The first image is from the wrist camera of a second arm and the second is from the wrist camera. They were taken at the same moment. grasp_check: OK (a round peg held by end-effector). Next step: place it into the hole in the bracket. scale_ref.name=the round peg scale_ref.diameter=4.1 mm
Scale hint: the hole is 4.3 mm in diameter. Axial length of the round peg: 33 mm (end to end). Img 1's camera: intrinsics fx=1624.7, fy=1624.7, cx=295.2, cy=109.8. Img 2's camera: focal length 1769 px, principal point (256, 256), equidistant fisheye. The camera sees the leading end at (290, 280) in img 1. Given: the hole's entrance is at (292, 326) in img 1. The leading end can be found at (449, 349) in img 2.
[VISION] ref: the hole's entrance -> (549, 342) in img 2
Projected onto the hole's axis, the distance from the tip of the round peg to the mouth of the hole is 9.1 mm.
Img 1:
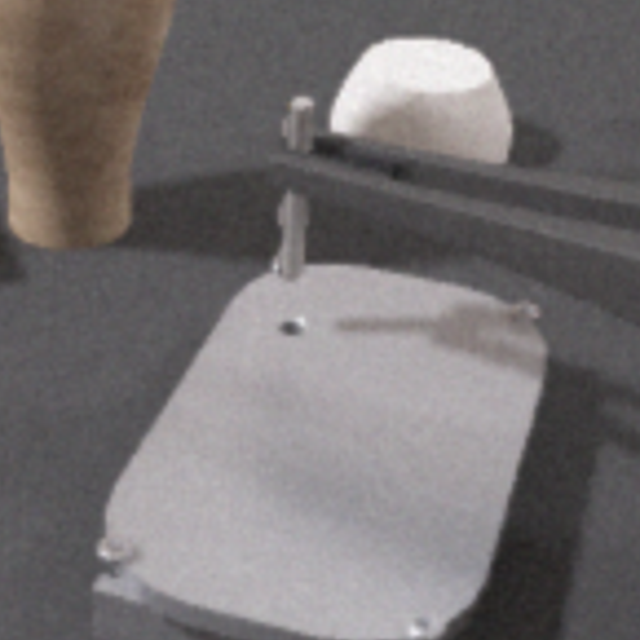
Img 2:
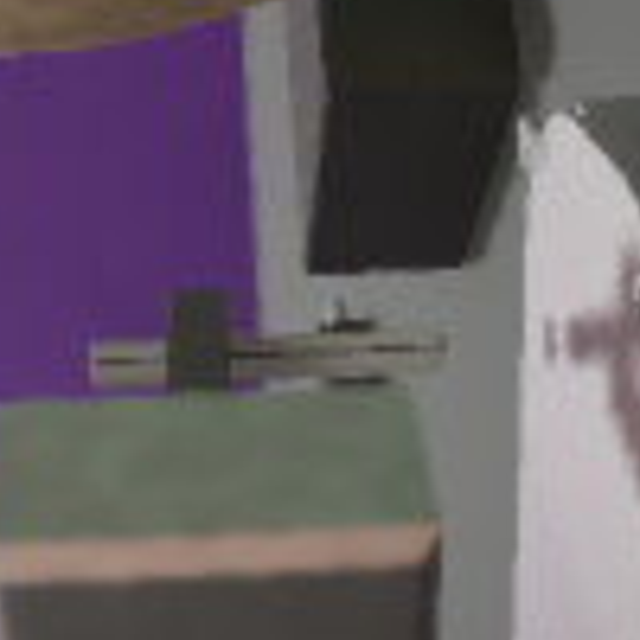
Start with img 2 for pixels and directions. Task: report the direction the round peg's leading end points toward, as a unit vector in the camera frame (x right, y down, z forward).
[1.00, -0.04, 0.04]
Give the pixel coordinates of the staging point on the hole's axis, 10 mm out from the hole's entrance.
(441, 348)
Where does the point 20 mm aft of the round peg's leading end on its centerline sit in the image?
(229, 359)
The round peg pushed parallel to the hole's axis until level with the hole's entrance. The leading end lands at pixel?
(547, 344)
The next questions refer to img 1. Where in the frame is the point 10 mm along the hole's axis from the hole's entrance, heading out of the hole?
(295, 275)
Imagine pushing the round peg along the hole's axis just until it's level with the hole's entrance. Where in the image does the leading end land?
(287, 327)
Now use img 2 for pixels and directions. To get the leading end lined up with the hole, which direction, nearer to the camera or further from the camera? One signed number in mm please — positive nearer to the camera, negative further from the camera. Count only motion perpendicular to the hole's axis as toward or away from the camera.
0.8
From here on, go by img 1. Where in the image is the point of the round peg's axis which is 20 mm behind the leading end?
(295, 172)
